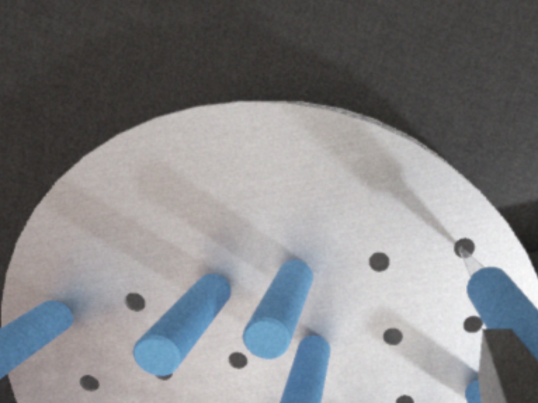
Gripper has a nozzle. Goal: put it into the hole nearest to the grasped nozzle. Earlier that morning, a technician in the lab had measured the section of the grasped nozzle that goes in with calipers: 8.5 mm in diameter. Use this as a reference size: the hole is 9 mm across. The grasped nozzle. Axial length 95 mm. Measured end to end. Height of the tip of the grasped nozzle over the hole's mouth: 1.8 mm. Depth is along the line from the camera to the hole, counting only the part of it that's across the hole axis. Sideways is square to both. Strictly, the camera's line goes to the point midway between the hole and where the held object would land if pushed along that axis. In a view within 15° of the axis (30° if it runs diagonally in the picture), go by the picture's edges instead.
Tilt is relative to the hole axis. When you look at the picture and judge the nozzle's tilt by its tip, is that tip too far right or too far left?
The tip is too far left.
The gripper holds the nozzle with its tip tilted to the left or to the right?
The tip is tilted to the left.
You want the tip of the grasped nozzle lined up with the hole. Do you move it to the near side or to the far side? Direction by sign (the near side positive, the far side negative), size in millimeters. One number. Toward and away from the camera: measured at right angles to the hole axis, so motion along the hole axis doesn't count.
-1.4
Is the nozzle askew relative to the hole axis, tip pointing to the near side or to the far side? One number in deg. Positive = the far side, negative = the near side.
-3
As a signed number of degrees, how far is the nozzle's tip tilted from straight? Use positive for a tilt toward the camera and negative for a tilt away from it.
+3°
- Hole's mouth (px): (464, 248)
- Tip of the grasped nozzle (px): (460, 248)
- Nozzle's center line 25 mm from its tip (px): (476, 270)
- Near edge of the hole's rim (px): (459, 239)
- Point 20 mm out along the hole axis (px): (473, 264)
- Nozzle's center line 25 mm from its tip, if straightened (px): (472, 269)
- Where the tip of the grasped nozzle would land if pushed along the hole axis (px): (459, 247)
